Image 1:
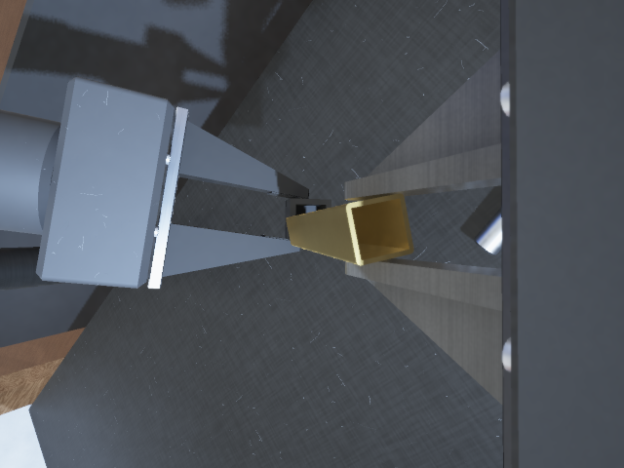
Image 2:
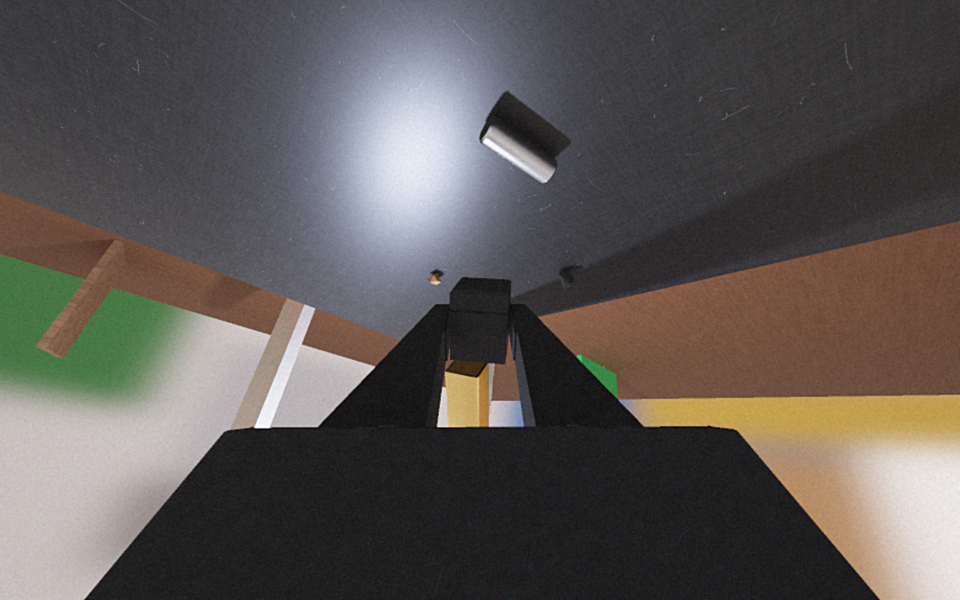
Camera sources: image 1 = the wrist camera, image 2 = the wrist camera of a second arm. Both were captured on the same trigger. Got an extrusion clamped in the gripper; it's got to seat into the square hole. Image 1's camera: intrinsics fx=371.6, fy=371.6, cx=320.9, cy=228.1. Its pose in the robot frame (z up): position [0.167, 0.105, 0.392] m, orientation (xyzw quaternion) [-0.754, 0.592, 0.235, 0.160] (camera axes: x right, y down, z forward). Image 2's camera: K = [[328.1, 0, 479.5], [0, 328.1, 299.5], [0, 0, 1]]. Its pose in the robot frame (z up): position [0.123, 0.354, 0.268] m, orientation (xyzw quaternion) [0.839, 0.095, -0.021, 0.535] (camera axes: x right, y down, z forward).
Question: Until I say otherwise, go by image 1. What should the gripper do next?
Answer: Roll the extrusion 12 degrees clockwise, as seen from its tail end. Shift the extrusion 5.4 mm to the right and 4.9 mm toward the top of the picture. Then guide it straight in.

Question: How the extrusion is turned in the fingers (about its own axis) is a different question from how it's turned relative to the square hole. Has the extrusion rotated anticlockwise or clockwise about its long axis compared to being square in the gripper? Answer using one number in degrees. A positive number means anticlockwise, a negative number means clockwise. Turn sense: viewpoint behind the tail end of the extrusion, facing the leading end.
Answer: 11

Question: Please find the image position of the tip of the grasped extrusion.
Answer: [302, 229]

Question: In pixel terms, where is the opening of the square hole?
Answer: [310, 219]

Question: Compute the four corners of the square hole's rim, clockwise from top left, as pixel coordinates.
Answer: [295, 204], [325, 204], [325, 235], [295, 234]

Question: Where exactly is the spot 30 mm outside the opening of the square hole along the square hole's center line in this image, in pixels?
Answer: [321, 219]

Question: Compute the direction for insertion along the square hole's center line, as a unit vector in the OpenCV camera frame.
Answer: [-0.19, -0.03, 0.98]

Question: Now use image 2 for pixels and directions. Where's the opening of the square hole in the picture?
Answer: [481, 349]

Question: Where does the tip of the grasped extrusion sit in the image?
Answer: [467, 365]

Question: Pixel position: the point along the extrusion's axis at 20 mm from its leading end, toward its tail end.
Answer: [468, 404]

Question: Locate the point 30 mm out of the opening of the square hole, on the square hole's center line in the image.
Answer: [479, 407]

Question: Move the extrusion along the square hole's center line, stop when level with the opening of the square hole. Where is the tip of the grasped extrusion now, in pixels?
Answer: [467, 354]

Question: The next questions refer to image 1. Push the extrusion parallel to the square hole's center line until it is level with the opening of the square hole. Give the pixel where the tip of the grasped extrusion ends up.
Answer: [300, 228]
